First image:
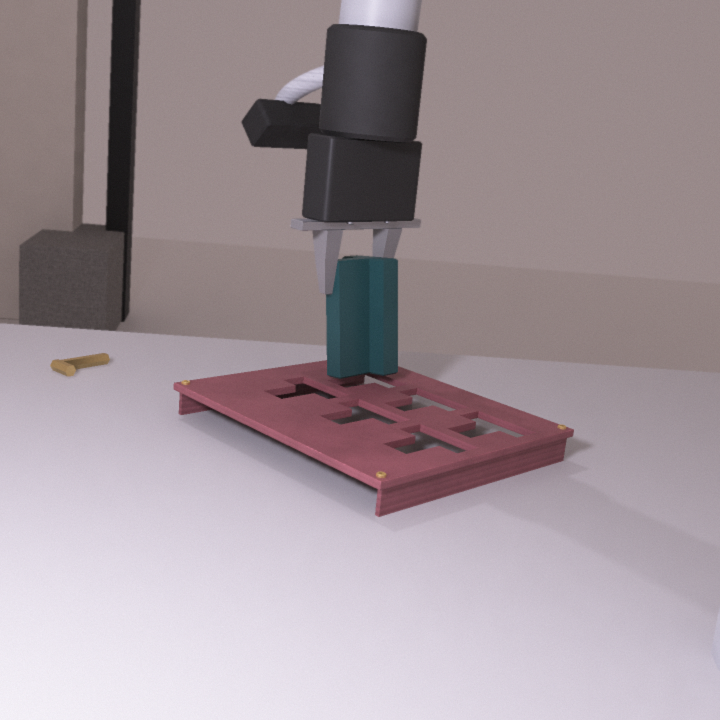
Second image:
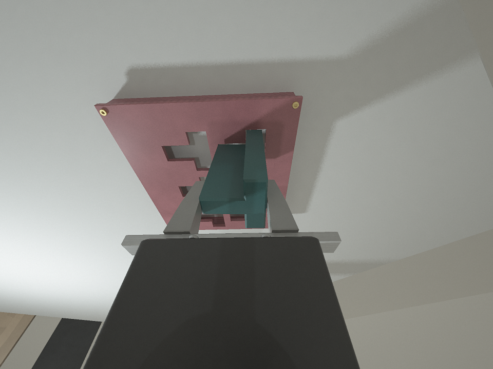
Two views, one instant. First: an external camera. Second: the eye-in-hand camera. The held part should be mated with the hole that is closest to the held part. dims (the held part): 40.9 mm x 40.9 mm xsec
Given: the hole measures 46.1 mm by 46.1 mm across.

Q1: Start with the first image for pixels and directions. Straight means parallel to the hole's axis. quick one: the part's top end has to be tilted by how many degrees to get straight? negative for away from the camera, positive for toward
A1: +4.1°
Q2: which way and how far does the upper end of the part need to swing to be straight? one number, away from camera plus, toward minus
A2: -4.1°
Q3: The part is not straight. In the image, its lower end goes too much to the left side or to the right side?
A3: right
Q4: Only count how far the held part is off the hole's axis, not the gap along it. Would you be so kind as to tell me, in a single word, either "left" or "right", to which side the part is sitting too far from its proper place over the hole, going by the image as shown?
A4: left
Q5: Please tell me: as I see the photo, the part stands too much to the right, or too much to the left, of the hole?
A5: Too much to the left
